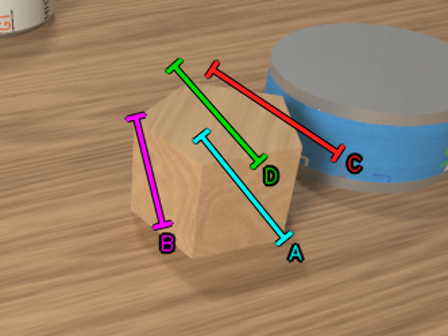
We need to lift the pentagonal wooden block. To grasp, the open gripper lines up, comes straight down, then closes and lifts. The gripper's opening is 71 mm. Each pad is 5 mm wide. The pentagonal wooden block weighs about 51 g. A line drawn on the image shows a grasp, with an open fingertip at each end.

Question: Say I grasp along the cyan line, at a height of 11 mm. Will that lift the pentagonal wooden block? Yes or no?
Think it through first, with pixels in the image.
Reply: Open fingertips: (201, 136) and (284, 238)
Way in: clear.
The fingers overlap it by 28 mm from their tips.
Width at the pads: 48 mm
Once gripped, the pads press on it about 20° from head-on.
Weight: about 51 g
Center of mass: (215, 167), 11 mm horizontally from the middle of where it's gripped
The pads can hold that.
Answer: Yes
